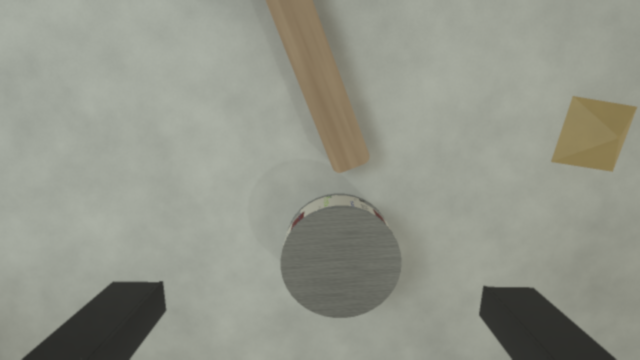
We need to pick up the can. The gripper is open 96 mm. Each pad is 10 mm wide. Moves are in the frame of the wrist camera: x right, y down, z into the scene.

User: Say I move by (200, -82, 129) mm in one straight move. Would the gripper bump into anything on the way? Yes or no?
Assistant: No
